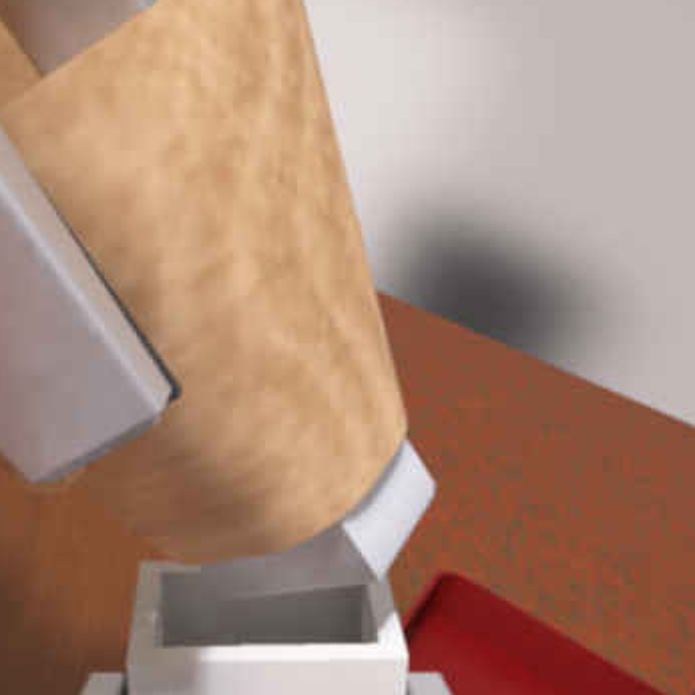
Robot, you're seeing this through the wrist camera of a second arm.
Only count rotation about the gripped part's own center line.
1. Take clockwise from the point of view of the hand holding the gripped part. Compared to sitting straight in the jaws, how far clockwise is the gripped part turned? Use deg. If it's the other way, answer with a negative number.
+27

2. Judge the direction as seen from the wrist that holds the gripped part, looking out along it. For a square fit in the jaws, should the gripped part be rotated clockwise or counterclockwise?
Counterclockwise

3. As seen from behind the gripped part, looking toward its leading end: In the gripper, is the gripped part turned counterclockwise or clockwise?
Clockwise
